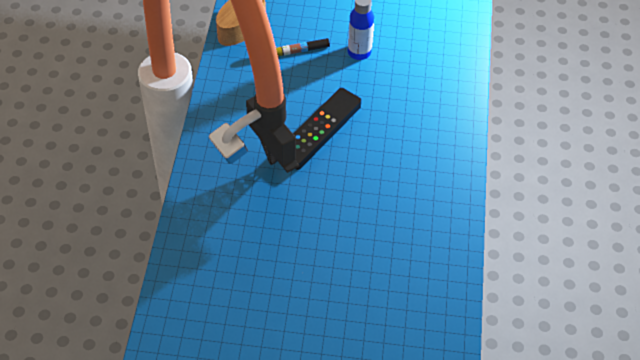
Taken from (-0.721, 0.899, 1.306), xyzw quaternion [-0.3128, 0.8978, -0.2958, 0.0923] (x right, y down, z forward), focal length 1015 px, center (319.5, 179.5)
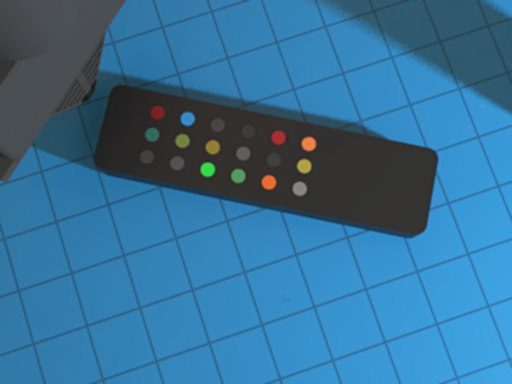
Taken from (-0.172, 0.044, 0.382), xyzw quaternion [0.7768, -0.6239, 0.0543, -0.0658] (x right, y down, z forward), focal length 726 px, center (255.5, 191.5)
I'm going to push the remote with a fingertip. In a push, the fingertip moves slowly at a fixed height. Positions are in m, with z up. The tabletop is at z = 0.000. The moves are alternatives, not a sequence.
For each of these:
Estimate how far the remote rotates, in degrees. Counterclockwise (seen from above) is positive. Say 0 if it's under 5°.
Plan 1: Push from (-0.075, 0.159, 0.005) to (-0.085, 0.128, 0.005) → 0
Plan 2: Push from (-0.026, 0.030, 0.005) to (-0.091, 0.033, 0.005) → -19
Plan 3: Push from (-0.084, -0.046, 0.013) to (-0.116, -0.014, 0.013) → -13
